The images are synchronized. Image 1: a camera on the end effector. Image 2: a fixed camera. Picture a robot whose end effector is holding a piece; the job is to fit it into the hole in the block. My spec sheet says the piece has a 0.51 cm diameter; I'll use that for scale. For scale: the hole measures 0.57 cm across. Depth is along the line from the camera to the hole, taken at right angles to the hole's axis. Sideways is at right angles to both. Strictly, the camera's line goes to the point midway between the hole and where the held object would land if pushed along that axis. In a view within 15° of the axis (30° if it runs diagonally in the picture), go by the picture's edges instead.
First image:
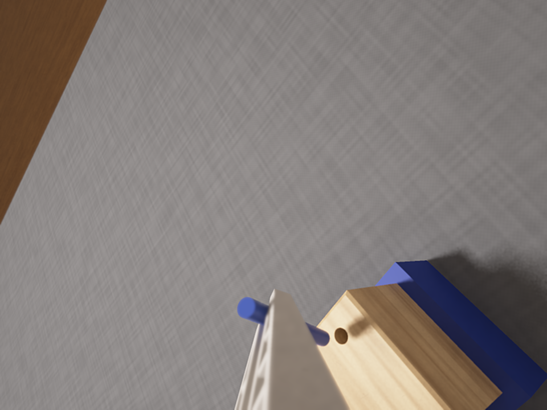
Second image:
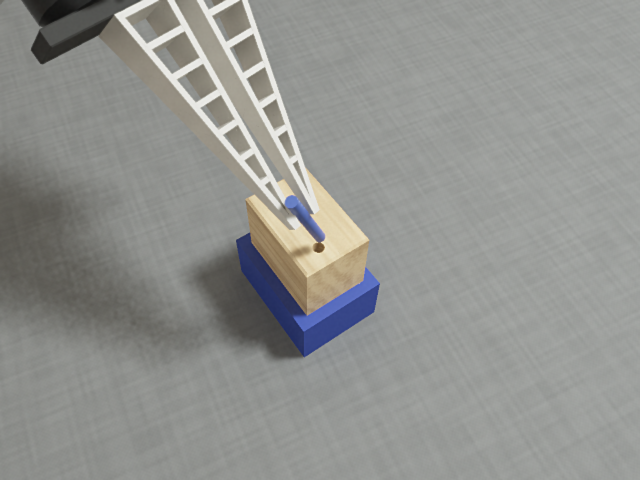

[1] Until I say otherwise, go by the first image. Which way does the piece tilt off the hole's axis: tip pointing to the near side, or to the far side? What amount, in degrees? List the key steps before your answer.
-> Tip at (322, 338)
30 mm back along its center line: (279, 320)
If it were straight, that would be at (259, 355)
The difference has a component of 21.8 px to the near side
At about 2.66 px/mm, that's 21.8 / 2.66 = 8.2 mm
Its back end leans asin(8.2 / 30) = 16° that way, so its tip points to the far side
Final answer: 16° to the far side
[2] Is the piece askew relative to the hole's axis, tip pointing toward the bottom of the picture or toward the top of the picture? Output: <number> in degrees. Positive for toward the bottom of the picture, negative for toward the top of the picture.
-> 14
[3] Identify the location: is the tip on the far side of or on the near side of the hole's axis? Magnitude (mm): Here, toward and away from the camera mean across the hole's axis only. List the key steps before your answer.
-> The first image: tip at (322, 338), hole at (341, 336)
The second image: tip at (319, 236), hole at (318, 247)
Let g be the gap along the axis, d the offset away from the first image's camera, and s the offset downward in the first image
s ≈ -0.8 mm
In the first image it looks 5.9 mm out along the axis: 0.57 g + 0.82 d = 5.9
In the second image it looks 0.5 mm across the axis (right is positive): 0.99 d - 0.16 s = 0.5
Solving: g = 9.8 mm, d = 0.4 mm
Final answer: 0.4 mm to the far side
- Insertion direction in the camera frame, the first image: [0.66, 0.07, 0.74]
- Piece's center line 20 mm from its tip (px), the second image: (308, 223)
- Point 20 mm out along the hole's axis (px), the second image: (319, 222)
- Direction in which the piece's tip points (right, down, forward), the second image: [0.22, 0.28, 0.93]
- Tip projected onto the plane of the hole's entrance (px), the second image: (319, 248)
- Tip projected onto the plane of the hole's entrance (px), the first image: (339, 333)
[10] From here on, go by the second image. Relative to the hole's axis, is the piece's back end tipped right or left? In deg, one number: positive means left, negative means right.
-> 13
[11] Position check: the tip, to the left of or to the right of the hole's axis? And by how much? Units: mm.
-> 0.5 mm right
